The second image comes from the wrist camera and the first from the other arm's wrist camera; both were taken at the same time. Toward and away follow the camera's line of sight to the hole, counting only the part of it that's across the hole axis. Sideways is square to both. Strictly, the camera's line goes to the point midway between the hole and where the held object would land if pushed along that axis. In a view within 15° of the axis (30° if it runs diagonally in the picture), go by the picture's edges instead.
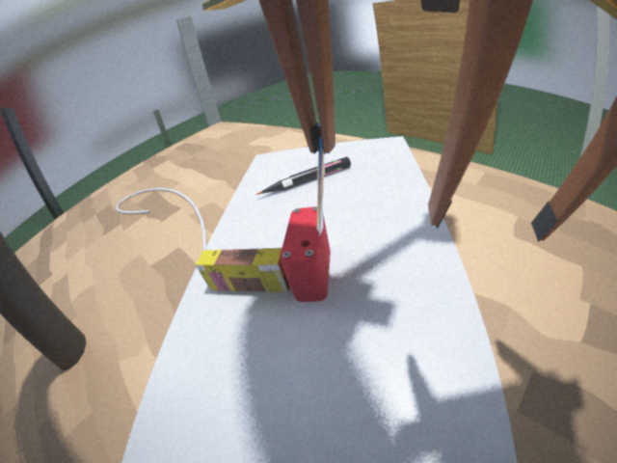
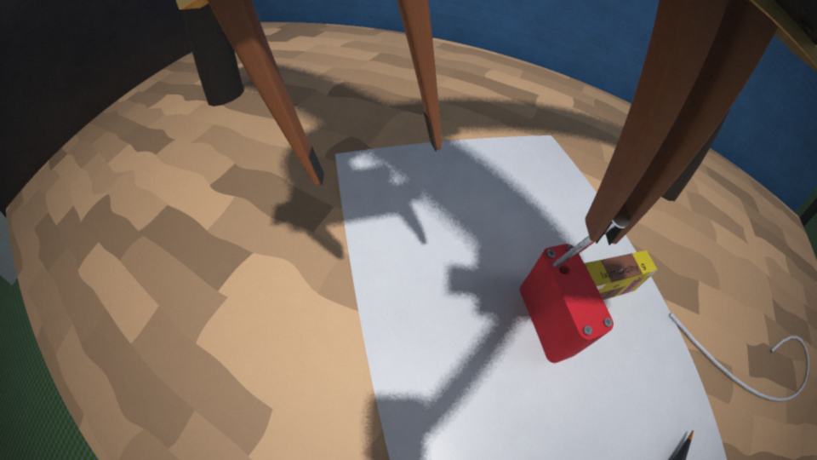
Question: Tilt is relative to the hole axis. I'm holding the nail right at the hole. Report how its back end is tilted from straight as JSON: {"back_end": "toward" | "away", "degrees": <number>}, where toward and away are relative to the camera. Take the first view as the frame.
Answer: {"back_end": "away", "degrees": 13.3}
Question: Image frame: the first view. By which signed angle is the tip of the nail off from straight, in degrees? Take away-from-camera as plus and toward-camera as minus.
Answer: -13.3°
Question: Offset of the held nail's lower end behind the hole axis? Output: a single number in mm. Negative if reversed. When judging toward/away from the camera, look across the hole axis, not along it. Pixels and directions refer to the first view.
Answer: -3
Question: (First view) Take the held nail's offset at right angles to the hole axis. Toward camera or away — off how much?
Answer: 3 mm toward the camera.
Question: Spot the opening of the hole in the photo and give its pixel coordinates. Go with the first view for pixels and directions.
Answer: (305, 243)
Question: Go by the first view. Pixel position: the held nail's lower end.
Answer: (319, 235)
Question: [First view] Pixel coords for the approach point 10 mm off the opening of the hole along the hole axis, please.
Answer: (302, 232)
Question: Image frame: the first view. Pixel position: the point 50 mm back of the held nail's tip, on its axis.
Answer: (321, 165)
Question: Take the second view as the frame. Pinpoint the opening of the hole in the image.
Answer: (564, 269)
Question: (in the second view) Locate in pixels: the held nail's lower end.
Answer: (553, 267)
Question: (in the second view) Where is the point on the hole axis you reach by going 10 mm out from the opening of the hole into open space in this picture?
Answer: (570, 260)
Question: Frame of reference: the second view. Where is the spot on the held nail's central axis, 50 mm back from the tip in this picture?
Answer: (591, 238)
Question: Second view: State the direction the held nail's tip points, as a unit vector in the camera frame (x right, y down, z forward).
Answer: [0.06, 0.33, 0.94]
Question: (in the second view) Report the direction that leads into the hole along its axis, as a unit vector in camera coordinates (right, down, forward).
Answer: [-0.04, 0.60, 0.80]
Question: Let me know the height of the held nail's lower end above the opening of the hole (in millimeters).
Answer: 6 mm
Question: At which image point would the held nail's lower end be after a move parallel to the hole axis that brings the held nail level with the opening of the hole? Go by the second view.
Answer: (549, 272)
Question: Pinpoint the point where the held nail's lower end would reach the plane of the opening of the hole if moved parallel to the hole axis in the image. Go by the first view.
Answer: (320, 242)
